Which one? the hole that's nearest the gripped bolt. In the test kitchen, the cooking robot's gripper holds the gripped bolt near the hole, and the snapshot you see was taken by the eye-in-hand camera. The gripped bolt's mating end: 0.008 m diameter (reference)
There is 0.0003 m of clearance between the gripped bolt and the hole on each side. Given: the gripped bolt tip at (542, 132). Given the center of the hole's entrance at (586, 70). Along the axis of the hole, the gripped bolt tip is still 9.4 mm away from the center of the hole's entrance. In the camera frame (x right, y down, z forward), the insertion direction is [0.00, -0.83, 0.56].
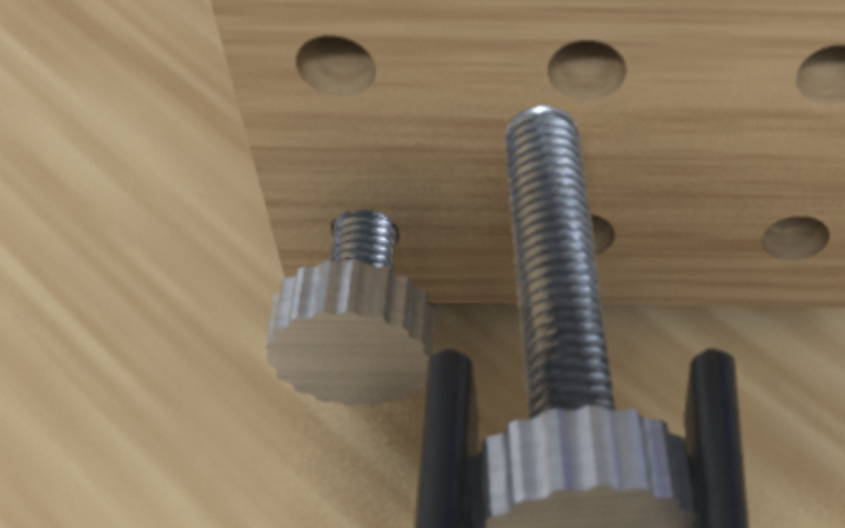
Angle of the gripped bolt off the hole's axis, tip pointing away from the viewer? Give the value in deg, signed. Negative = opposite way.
1.2

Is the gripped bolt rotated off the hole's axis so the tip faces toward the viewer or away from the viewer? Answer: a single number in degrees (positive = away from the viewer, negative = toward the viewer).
1.2

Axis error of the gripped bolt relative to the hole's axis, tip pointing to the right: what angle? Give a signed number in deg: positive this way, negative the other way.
-5.1

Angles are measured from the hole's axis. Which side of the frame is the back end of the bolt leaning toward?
Right

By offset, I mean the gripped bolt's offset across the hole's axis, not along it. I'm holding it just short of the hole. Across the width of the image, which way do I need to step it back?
To the right.

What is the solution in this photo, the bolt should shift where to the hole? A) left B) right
B
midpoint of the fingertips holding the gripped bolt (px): (581, 382)
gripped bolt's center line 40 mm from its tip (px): (576, 456)
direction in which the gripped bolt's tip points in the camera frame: [-0.09, -0.81, 0.57]
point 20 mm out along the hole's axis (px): (587, 209)
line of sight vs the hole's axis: 41.8 deg
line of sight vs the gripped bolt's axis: 43.4 deg
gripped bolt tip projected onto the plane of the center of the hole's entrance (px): (543, 70)
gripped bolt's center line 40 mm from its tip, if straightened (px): (534, 463)
